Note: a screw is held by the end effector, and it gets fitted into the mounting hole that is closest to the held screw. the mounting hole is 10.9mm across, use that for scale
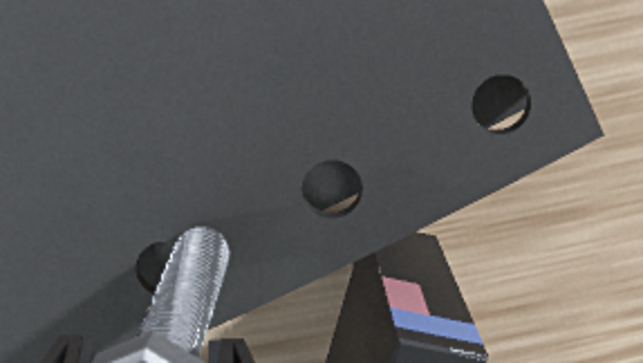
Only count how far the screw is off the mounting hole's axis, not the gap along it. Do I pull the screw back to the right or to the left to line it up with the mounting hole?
left
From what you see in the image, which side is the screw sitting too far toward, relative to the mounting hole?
The right
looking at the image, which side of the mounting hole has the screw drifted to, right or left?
right
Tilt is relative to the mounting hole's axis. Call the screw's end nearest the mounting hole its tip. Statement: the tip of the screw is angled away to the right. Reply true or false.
true
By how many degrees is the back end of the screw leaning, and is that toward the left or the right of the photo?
4°, toward the left.
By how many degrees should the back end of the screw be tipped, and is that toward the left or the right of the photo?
4°, toward the right.
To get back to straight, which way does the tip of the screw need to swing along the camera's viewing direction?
Away from the camera
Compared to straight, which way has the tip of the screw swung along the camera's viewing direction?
Toward the camera
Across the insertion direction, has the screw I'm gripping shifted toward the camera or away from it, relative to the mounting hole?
It has shifted toward the camera.
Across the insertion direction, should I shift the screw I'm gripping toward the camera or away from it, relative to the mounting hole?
I should shift it away from the camera.
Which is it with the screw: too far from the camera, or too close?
Too close to the camera, 5.7 mm.
